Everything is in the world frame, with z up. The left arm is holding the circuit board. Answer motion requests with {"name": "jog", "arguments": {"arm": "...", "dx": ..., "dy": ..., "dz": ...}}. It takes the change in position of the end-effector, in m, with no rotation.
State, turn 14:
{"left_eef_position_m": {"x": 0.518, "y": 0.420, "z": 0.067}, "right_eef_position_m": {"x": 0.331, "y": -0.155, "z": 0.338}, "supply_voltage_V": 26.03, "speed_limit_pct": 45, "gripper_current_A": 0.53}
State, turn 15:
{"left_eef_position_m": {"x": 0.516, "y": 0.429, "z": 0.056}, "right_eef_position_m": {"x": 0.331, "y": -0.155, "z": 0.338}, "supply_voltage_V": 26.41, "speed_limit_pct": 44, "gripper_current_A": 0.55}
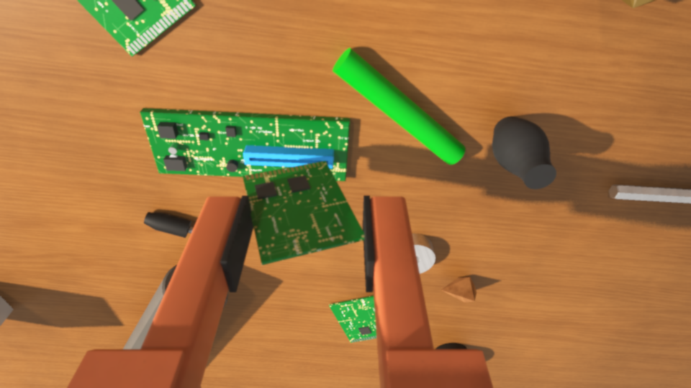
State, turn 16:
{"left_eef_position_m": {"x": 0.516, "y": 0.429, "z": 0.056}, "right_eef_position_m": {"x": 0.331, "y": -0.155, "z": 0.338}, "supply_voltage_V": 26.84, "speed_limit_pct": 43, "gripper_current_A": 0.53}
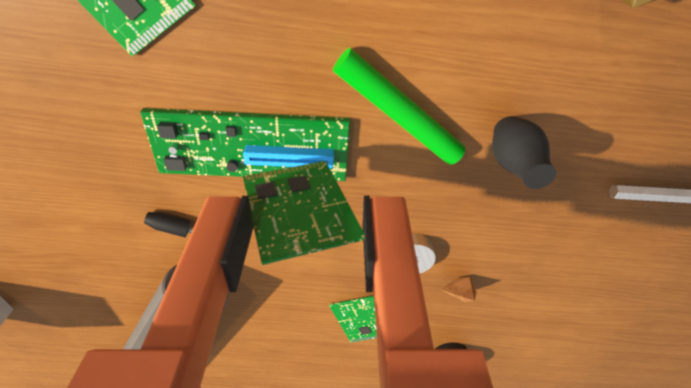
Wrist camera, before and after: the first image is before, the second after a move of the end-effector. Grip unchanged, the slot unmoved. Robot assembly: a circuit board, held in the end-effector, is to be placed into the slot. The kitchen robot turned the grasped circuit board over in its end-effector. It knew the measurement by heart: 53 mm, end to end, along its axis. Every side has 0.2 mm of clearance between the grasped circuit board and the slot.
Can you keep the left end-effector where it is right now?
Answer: {"name": "jog", "arguments": {"arm": "left", "dx": 0.000, "dy": 0.000, "dz": 0.000}}
